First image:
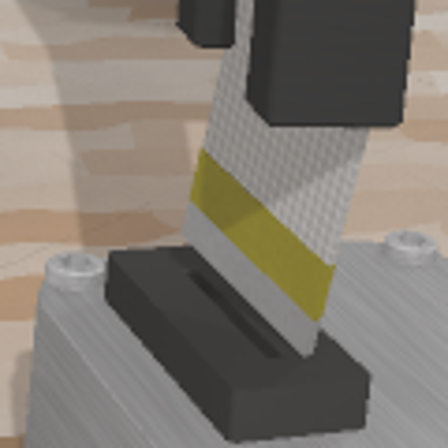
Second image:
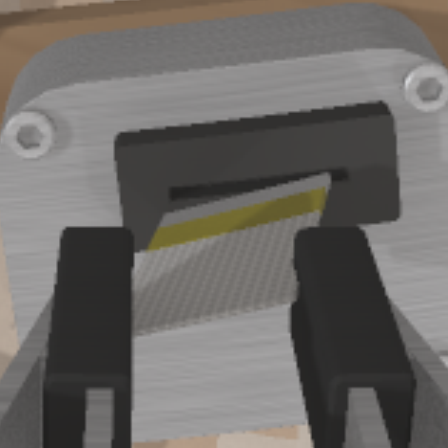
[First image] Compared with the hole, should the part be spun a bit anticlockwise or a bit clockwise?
clockwise

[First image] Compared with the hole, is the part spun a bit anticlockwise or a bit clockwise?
anticlockwise

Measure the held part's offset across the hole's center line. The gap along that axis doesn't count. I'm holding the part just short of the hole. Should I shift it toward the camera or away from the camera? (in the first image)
I should shift it away from the camera.

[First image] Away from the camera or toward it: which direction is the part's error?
Toward the camera.

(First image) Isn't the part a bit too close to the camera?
Yes

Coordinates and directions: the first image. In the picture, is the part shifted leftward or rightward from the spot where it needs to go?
It's shifted rightward.

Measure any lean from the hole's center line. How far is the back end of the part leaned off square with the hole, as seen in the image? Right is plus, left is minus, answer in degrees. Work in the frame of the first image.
7°

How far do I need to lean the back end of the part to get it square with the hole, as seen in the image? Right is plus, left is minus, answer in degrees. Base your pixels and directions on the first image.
-7°

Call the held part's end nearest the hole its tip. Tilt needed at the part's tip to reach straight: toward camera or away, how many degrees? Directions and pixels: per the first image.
Toward, 12°

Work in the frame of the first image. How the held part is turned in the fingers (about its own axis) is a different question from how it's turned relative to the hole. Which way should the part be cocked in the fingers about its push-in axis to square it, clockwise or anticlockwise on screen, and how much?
clockwise, 21°
